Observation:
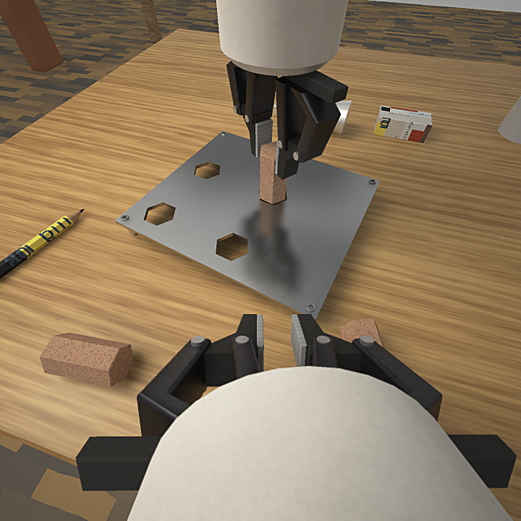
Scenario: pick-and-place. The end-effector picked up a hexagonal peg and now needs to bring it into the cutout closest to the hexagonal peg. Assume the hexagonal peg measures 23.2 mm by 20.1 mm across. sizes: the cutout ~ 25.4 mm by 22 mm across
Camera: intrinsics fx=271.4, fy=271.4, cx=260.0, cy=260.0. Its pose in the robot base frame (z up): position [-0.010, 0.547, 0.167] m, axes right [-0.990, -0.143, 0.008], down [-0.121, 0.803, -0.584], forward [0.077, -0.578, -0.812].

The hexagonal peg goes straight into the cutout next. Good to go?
Not yet. Twist the hexagonal peg 5° counterclockwise, as seen from its top. Then slide it straight in.

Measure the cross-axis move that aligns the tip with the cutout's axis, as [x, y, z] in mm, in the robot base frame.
[-0.4, -0.3, 0.0]

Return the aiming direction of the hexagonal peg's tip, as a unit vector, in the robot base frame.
[0.00, 0.00, -1.00]

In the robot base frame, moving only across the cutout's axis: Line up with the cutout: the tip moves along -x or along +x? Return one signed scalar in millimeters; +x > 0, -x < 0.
-0.4
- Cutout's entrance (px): [273, 194]
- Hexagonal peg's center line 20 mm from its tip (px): [273, 174]
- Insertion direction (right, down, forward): [-0.01, 0.58, 0.81]
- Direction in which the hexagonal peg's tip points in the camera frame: [-0.01, 0.58, 0.81]
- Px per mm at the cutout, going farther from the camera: 0.8
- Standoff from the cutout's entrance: 0.2 mm
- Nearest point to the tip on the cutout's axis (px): [273, 194]
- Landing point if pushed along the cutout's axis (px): [272, 194]
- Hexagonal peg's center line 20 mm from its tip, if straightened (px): [273, 174]
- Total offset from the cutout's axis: 0.5 mm
